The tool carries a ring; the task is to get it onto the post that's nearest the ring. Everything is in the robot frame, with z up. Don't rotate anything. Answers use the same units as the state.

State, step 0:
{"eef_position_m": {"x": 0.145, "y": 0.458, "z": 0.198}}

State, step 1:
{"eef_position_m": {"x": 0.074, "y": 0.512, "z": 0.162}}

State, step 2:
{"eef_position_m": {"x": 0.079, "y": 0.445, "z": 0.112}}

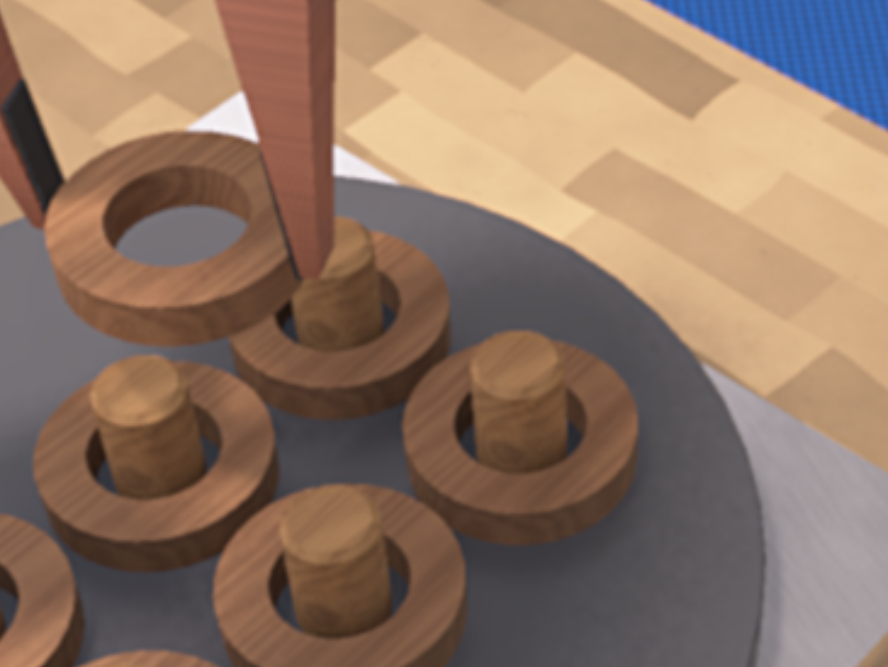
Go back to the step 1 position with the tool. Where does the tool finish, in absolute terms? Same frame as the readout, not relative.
{"x": 0.074, "y": 0.512, "z": 0.162}

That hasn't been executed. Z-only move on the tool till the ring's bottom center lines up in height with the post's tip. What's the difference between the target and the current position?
{"x": 0.000, "y": 0.000, "z": -0.032}
